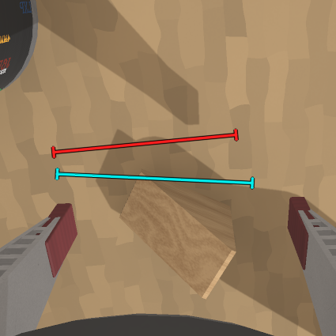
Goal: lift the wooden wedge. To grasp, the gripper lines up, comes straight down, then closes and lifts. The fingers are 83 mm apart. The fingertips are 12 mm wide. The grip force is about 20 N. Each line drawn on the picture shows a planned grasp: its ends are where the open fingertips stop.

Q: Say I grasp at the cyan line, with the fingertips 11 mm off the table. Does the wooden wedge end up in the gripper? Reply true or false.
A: false
